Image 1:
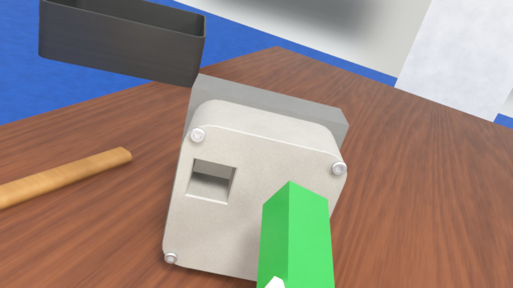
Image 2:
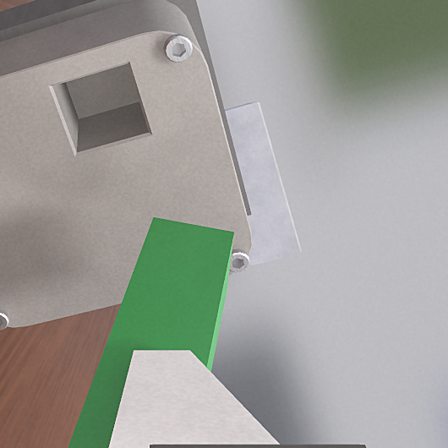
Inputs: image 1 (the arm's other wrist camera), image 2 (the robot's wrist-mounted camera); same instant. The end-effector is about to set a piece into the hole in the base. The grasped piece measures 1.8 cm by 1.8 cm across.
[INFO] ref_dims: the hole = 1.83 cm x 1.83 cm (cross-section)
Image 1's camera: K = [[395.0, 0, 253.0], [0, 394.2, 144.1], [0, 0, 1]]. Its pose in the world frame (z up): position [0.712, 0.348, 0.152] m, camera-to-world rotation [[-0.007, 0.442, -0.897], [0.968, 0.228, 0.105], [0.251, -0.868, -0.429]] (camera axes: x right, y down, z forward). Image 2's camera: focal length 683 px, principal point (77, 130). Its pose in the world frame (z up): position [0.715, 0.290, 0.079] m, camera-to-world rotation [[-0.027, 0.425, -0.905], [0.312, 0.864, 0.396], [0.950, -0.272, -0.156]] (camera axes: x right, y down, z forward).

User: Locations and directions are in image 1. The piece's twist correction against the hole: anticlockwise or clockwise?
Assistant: The twist correction is anticlockwise.

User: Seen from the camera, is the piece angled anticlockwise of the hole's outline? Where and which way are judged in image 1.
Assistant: No

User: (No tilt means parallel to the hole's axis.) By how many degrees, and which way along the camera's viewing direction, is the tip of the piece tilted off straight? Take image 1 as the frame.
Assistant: 17° toward the camera

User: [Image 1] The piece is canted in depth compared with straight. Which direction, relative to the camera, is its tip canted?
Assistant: Toward the camera

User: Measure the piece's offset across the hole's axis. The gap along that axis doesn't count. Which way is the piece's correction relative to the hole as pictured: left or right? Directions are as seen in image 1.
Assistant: Left

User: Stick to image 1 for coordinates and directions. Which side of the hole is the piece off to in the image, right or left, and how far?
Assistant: Right, 35 mm

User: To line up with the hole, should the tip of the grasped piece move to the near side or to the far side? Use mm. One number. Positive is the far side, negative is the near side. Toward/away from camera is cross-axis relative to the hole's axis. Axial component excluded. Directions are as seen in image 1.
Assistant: +3

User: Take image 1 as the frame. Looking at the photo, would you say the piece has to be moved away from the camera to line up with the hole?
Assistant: Yes
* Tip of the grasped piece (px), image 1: (294, 201)
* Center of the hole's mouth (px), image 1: (210, 182)
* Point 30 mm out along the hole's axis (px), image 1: (202, 225)
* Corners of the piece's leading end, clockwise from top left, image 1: (262, 204), (289, 180), (327, 199), (299, 221)
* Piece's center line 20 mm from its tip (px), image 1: (294, 246)
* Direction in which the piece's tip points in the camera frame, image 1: [0.08, -0.69, 0.72]
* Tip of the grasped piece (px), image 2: (190, 255)
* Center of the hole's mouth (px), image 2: (101, 110)
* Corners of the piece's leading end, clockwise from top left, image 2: (153, 217), (234, 231), (226, 292), (150, 276)
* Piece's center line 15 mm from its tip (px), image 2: (177, 300)
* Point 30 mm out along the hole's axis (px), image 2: (101, 171)
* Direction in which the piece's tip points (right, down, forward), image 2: [0.31, -0.49, 0.81]
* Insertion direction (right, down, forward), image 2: [0.03, -0.42, 0.90]
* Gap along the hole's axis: 18 mm
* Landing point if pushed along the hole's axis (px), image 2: (181, 212)
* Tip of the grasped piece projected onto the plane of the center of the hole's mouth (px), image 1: (291, 177)

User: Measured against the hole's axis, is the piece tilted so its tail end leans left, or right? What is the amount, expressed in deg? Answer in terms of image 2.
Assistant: Left, 17°
